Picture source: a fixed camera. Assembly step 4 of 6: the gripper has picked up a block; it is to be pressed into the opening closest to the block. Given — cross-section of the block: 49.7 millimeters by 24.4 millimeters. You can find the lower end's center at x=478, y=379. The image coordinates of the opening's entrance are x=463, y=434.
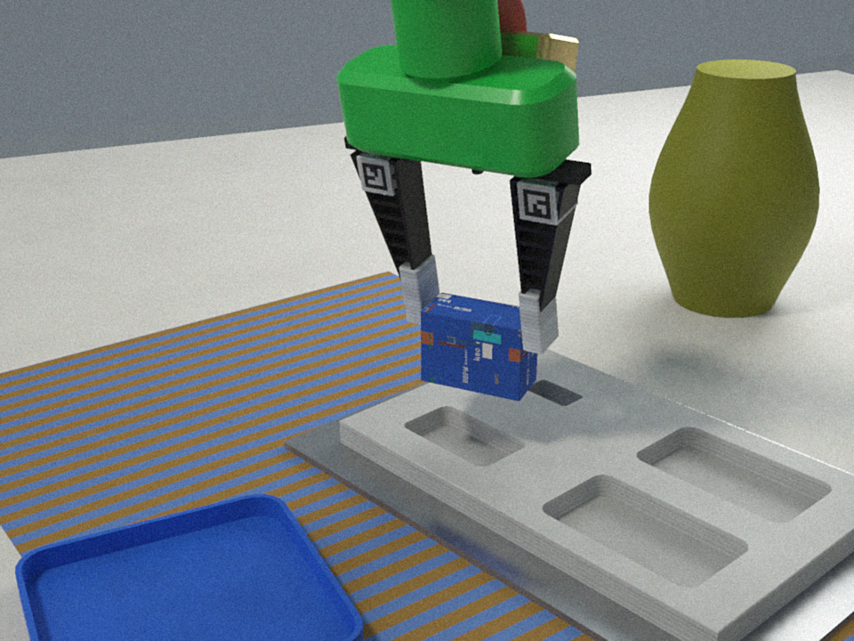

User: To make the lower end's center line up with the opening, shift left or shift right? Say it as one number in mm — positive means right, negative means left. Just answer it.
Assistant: -7.0
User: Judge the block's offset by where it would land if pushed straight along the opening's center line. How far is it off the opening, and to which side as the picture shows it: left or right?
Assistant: 7.0 mm to the right
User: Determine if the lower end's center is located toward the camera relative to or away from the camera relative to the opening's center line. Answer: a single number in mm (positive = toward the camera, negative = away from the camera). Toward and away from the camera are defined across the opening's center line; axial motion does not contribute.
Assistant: -1.0
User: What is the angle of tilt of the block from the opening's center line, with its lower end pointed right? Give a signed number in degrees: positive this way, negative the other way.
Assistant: -1
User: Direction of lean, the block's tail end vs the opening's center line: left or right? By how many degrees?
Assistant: 1° right
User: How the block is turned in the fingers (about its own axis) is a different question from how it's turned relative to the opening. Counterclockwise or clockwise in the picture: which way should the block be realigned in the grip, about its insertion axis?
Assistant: clockwise
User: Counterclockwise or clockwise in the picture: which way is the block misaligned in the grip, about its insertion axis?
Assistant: counterclockwise
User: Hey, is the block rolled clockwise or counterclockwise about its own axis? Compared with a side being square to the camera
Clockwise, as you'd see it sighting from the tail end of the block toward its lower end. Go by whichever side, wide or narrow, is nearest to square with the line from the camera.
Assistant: clockwise
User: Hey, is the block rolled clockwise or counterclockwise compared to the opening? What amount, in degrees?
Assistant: 24° counterclockwise
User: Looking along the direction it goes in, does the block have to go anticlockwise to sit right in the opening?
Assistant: No
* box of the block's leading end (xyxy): [419, 359, 537, 401]
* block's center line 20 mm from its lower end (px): x=479, y=341
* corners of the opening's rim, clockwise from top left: x=399, y=425, x=447, y=404, x=529, y=445, x=482, y=469
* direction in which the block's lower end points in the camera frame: [0.00, 0.91, 0.42]
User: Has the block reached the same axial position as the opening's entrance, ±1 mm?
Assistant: no
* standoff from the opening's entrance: 29.1 mm
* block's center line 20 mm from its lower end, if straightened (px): x=478, y=341
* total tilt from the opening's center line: 1°
